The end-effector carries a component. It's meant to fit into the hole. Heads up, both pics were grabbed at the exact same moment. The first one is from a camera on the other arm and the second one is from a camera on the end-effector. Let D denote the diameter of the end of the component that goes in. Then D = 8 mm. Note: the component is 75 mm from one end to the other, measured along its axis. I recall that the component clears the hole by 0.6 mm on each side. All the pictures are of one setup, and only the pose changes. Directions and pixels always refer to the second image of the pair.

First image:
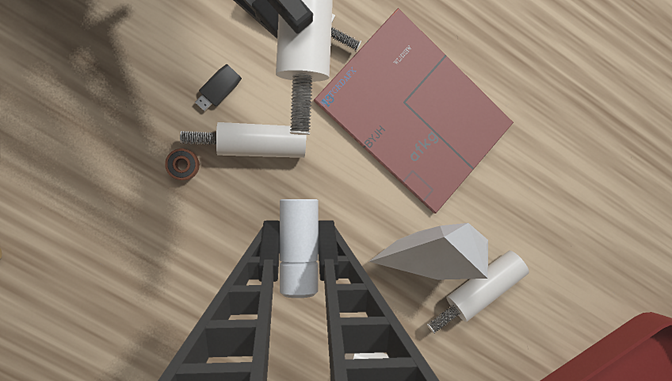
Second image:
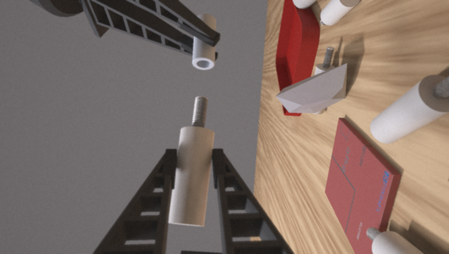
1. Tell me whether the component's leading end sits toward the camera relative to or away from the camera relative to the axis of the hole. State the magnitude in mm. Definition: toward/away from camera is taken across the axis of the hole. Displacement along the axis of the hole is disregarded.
Away, 0.4 mm
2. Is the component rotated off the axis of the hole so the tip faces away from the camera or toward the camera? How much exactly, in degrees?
Toward, 3°
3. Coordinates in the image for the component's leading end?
(201, 98)

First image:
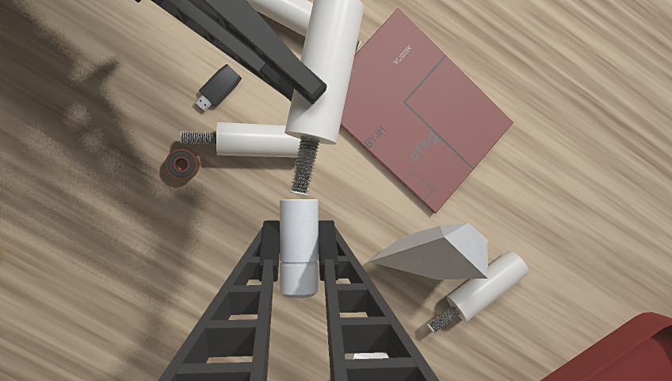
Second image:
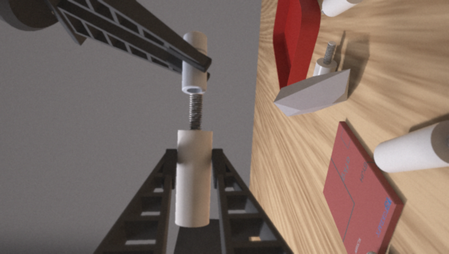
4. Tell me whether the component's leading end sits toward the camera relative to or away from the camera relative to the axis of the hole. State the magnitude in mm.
Toward, 0.1 mm
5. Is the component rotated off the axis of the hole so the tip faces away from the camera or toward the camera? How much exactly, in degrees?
Toward, 12°
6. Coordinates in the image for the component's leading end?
(196, 94)

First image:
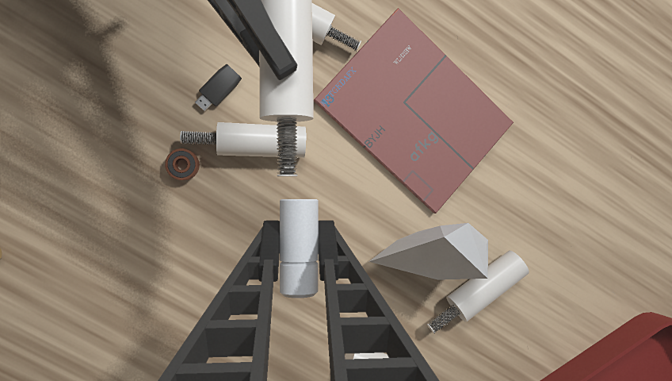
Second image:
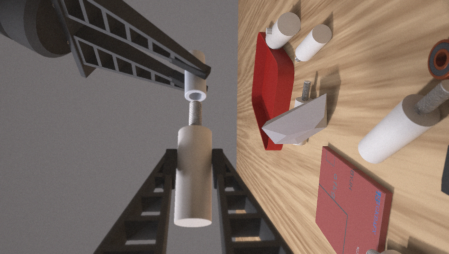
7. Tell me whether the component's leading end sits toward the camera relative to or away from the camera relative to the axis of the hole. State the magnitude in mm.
Toward, 4.4 mm
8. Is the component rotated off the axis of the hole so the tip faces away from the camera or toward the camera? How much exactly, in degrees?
Away, 1°
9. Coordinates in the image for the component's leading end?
(195, 103)

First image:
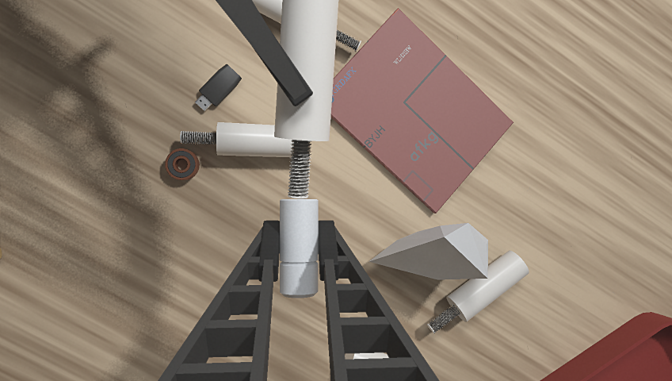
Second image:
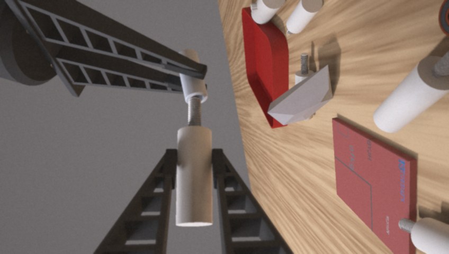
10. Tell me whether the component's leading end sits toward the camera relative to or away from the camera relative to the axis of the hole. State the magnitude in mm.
Toward, 0.5 mm
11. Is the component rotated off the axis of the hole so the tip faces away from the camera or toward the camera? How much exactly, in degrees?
Toward, 3°
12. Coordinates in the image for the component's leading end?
(194, 100)

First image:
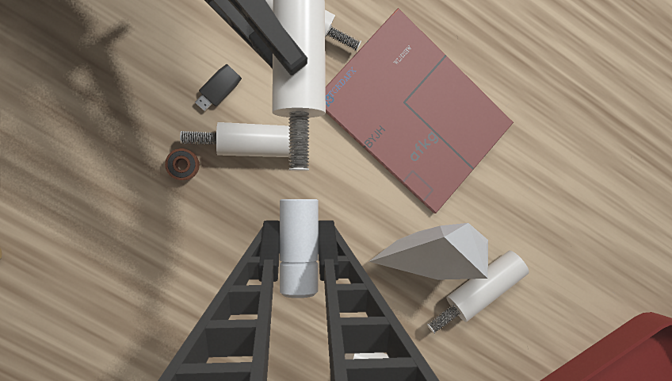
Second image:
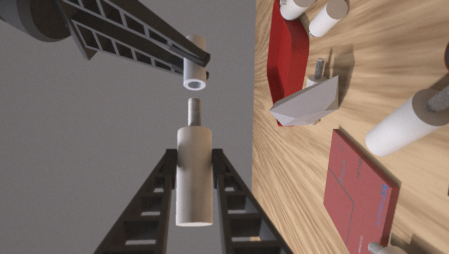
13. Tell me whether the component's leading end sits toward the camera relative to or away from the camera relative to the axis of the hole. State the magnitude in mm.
0.0 mm
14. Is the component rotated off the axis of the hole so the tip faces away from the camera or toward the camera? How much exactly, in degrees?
0°
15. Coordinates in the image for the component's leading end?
(194, 100)
